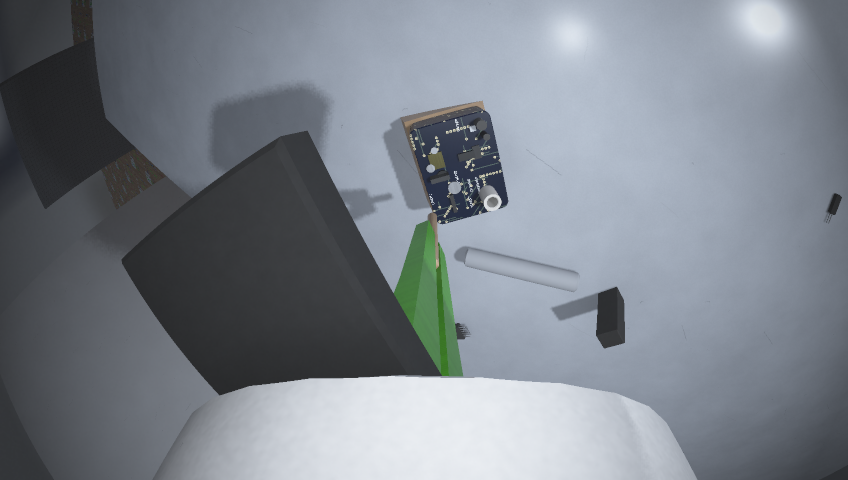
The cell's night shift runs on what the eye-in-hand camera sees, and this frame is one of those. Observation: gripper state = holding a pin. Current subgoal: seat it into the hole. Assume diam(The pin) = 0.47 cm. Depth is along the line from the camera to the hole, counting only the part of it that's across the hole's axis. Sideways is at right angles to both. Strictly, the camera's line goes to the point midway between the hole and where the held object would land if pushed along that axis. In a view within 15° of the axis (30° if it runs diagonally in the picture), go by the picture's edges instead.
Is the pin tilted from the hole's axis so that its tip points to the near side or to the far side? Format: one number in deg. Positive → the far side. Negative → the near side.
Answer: 8
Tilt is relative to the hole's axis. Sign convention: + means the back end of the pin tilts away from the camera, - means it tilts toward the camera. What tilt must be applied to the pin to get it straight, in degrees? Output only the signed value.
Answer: +8
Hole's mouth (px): (492, 202)
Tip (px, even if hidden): (432, 216)
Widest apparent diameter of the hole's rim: 11 px
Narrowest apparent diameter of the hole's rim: 10 px
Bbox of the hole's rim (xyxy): [487, 197, 498, 207]
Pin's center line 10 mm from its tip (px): (432, 223)
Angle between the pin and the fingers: 0°
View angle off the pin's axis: 18°
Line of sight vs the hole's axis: 27°
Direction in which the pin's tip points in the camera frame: [0.02, -0.38, 0.92]
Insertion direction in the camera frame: [-0.04, -0.50, 0.86]
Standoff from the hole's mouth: 0.0069 m
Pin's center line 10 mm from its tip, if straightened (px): (433, 226)
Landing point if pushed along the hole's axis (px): (431, 210)
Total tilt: 8°
